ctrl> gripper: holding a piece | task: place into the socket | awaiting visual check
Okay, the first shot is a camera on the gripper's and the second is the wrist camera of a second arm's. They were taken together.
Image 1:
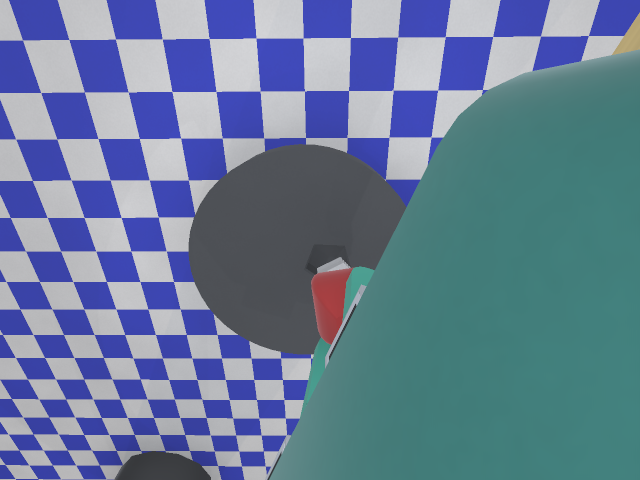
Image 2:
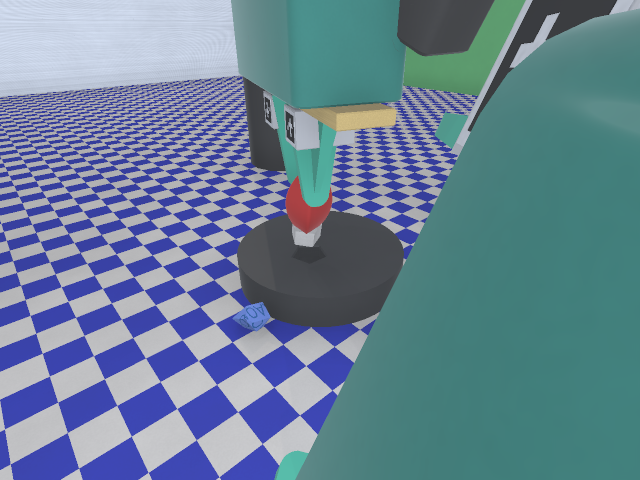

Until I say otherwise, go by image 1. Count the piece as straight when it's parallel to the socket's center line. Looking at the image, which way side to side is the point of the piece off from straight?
Left

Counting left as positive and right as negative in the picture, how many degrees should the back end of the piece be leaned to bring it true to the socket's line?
5°

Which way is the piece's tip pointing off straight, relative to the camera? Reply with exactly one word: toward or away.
away

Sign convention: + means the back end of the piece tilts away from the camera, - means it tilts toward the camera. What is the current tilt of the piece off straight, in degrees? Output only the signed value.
-13

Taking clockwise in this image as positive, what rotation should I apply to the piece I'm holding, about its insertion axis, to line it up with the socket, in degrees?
+28°
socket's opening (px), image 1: [328, 263]
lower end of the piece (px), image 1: [336, 277]
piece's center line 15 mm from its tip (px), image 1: [340, 289]
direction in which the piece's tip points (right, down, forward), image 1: [-0.06, -0.17, 0.98]
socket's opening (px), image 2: [309, 253]
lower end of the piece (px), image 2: [305, 237]
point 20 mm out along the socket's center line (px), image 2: [308, 225]
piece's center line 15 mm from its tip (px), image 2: [307, 219]
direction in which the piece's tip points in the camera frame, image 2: [-0.11, 0.74, 0.67]
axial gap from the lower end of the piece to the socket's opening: 12.6 mm
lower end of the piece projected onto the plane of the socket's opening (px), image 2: [305, 255]
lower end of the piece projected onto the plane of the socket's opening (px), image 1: [334, 263]
